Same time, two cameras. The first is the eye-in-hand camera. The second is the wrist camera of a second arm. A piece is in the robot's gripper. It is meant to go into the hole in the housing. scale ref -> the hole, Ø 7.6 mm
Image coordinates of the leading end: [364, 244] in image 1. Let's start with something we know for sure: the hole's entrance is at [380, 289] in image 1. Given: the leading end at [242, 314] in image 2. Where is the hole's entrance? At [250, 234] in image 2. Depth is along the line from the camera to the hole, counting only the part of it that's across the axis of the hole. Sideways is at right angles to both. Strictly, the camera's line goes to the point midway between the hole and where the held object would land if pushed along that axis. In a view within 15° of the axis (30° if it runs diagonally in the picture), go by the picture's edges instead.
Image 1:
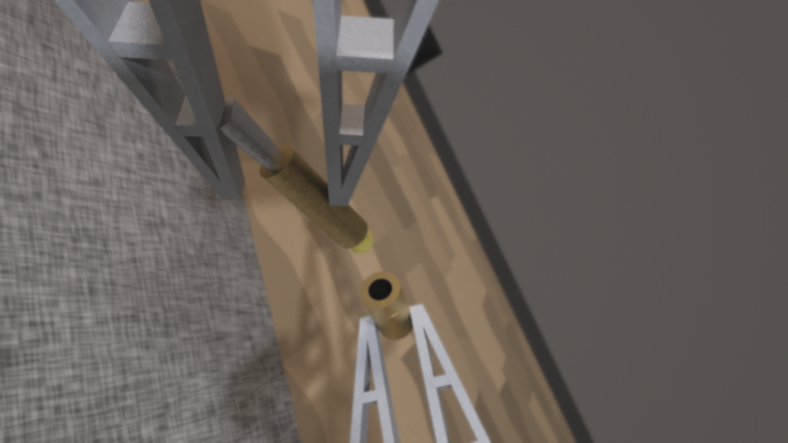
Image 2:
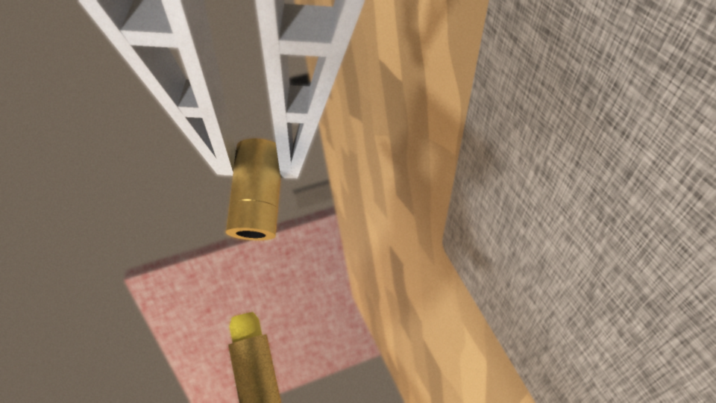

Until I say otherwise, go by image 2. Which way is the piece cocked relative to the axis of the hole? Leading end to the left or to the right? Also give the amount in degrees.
17° left
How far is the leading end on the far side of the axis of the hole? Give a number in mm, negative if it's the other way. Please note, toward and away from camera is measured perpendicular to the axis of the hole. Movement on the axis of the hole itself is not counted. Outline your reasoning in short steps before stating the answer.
Image 2: leading end at [242, 314], hole at [250, 234]
Image 1: leading end at [364, 244], hole at [380, 289]
Let g be the gap along the axis, d the offset away from image 2's camera, and s the offset to the right in image 2
s ≈ 0.0 mm
In image 2 it looks 19.7 mm out along the axis: 0.97 g + 0.24 d = 19.7
In image 1 it looks 13.0 mm out along the axis: 0.53 g + 0.77 d + 0.36 s = 13.0
Solving: g = 19.4 mm, d = 3.5 mm
=> 3.5
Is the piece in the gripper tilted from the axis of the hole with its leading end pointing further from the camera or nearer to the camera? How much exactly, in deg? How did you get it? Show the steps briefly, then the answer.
If it were straight, the piece would be seen about 85° from end-on
It's seen about 86° from end-on
Its rear end leans 86 - 85 = 1° further from the camera, so its leading end points nearer to the camera
=> 1° nearer
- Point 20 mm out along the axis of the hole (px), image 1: [363, 254]
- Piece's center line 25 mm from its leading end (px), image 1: [310, 193]
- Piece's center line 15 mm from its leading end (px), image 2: [255, 377]
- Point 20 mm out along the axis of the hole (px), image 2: [242, 315]
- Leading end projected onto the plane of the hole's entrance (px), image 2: [250, 237]
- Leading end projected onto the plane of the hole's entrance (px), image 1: [380, 279]
